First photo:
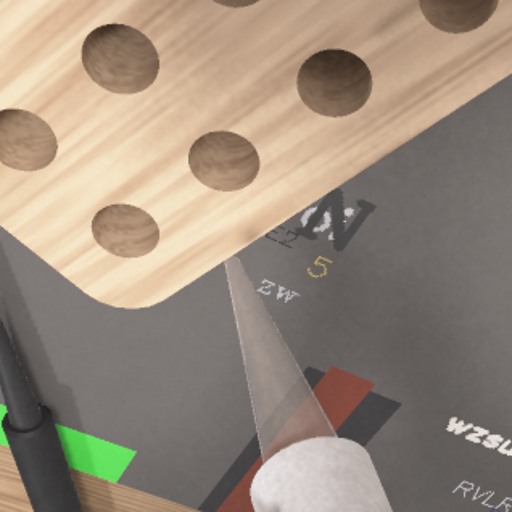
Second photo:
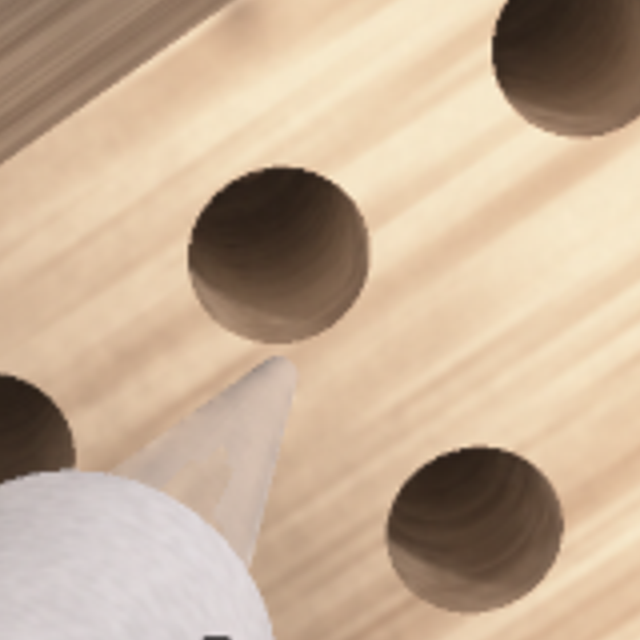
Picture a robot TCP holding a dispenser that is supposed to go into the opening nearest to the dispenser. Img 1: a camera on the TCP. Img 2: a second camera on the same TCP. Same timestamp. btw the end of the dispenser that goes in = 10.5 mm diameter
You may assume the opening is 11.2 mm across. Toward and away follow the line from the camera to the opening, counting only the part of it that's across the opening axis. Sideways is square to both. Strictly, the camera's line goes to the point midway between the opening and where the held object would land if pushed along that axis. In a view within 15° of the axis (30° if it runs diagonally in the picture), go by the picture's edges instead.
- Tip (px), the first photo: [231, 262]
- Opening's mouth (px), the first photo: [224, 161]
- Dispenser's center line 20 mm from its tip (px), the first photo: [266, 357]
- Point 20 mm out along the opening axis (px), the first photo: [214, 243]
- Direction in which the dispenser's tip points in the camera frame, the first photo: [-0.29, -0.74, 0.61]
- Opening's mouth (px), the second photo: [279, 256]
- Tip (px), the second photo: [278, 375]
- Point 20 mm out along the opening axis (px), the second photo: [320, 350]
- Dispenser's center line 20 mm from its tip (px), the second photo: [200, 488]
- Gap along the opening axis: 24.4 mm
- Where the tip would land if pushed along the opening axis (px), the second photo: [233, 257]
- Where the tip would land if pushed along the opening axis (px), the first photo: [241, 161]
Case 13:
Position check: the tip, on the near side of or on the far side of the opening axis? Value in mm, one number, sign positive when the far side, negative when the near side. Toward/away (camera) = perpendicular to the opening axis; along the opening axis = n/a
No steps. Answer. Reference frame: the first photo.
-0.6
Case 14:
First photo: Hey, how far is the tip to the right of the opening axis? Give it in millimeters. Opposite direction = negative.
2.7
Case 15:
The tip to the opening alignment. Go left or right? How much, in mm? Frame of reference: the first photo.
2.7 mm left
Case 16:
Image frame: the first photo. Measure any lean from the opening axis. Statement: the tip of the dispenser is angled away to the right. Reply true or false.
false
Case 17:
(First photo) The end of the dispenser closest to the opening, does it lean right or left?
It leans left.
